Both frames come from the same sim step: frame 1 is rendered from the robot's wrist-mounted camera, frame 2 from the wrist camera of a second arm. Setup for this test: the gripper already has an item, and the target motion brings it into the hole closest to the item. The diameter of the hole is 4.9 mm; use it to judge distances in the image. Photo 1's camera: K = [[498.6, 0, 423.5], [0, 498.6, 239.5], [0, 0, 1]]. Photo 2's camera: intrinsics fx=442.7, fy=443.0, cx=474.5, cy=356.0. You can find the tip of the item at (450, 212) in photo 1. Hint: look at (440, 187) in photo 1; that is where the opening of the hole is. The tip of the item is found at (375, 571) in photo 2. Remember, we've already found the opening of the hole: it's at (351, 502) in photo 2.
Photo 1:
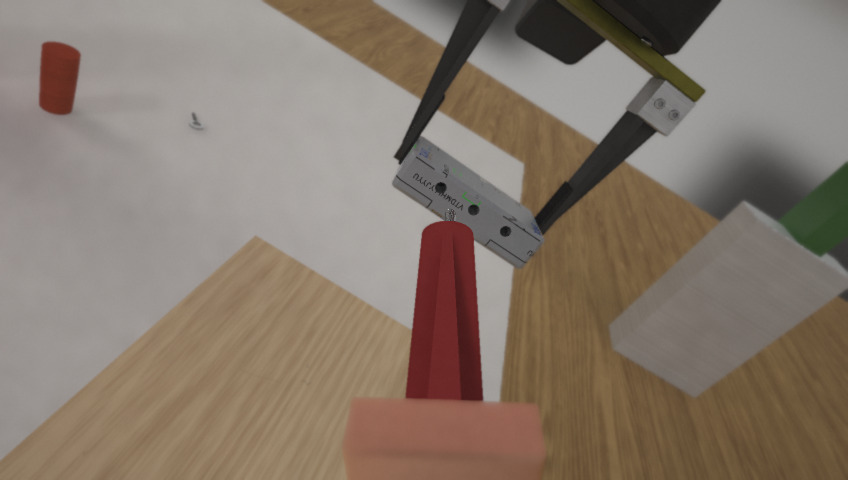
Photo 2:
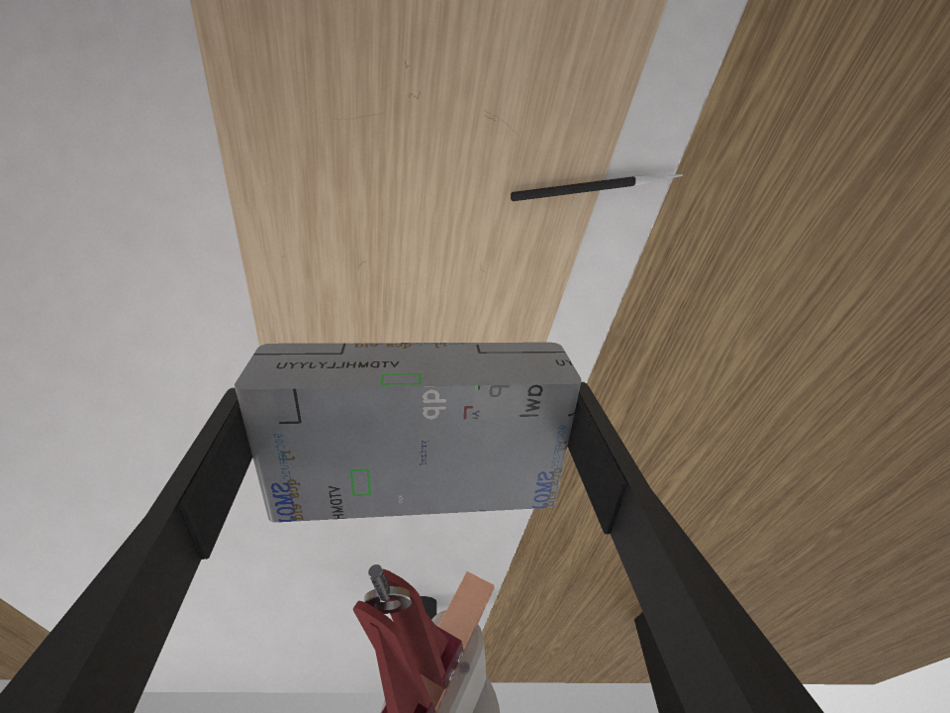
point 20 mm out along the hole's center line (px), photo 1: (440, 202)
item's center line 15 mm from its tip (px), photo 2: (384, 592)
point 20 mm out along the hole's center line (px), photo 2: (357, 554)
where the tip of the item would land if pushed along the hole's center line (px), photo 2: (369, 503)
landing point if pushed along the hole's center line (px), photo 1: (450, 192)

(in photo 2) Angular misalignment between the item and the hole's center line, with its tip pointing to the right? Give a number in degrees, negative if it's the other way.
-9

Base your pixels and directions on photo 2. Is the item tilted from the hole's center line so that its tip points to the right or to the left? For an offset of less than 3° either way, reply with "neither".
left

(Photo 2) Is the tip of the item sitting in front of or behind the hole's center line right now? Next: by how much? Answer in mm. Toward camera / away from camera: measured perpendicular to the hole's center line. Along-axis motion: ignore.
1.3 mm in front

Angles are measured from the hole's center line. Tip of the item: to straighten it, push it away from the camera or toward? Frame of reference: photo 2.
Away

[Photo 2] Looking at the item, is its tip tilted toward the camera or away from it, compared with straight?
toward

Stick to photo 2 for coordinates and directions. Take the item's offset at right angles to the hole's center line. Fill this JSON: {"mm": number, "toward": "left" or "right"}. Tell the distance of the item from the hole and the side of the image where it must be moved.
{"mm": 4.2, "toward": "left"}

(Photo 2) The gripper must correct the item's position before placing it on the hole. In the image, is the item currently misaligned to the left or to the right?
To the right

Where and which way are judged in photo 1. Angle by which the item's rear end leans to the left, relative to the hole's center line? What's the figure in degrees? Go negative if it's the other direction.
0

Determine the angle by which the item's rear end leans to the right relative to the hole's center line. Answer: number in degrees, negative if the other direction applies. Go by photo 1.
0
